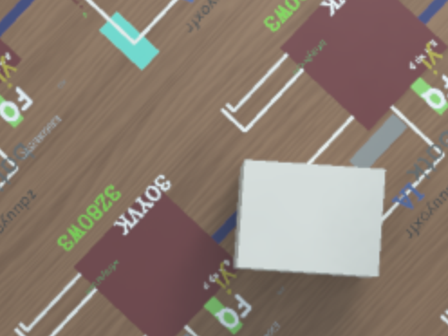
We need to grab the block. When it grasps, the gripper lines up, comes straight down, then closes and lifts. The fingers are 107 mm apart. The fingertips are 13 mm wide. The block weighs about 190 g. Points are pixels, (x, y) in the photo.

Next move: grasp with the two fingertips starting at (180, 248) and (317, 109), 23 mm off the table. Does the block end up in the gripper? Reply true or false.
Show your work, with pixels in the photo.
Way in: clear.
The fingers overlap it by 27 mm from their tips.
They meet a corner or a slope.
That's too steep for friction to hold.
Answer: false
